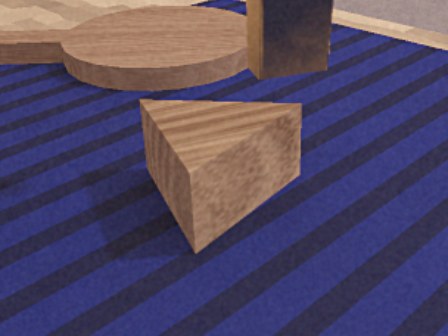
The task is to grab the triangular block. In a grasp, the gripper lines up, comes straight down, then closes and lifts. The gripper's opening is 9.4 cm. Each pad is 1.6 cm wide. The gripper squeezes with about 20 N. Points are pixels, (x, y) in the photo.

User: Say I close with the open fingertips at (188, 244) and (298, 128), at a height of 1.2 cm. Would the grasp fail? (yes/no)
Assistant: no
